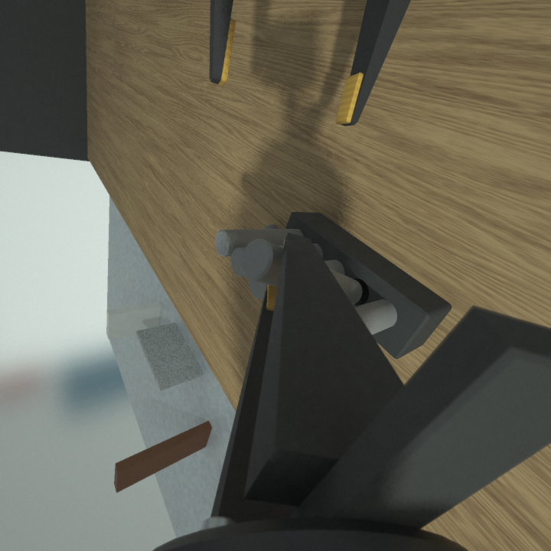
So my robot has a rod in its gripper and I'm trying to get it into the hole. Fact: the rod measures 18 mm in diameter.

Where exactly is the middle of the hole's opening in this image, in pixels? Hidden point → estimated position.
(357, 291)
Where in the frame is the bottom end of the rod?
(349, 292)
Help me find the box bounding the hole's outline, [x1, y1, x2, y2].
[345, 278, 369, 305]
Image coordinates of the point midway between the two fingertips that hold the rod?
(286, 264)
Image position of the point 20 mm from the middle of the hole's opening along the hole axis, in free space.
(338, 296)
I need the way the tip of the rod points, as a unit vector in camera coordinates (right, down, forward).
[0.60, 0.20, 0.77]
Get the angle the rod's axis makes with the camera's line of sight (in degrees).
25
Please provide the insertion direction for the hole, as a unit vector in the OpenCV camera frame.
[0.77, -0.10, 0.63]
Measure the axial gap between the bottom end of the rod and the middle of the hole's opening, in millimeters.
4.4
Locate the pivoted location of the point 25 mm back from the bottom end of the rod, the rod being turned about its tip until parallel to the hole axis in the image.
(325, 298)
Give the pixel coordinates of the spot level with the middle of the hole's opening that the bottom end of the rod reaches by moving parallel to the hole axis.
(353, 291)
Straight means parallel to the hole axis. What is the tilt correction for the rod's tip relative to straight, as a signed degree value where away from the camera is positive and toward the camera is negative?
-16°
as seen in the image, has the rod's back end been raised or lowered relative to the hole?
it's been raised.
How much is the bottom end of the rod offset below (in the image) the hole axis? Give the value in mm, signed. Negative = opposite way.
-0.7
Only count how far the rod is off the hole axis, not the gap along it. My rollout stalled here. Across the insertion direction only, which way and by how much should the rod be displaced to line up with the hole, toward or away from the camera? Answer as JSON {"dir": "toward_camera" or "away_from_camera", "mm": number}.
{"dir": "toward_camera", "mm": 2.4}
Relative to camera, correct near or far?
Near
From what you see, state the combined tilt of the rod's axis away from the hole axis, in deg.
21
